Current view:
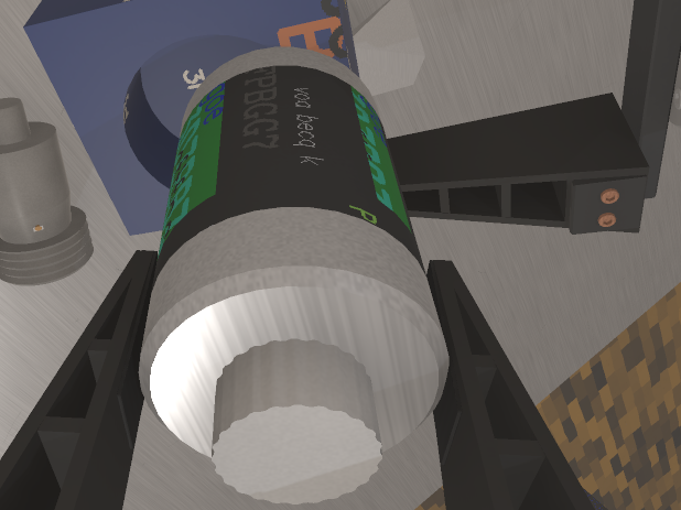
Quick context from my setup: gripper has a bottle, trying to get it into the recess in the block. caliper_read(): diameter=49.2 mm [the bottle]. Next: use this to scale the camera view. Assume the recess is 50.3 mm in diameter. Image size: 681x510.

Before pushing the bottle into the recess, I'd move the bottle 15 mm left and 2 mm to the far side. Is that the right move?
Not yet. Swing the bottle's tail end 3° left and 4° to the far side, pivoting on its leading end. Then make that move, and slide it straight in.
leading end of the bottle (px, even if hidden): [280, 139]
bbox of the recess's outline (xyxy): [123, 35, 321, 205]
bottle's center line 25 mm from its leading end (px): [283, 196]
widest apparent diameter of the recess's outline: 199 px
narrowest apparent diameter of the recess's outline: 168 px
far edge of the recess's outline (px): [215, 204]
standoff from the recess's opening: 4 mm
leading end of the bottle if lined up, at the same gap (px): [220, 138]
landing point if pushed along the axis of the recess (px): [281, 129]
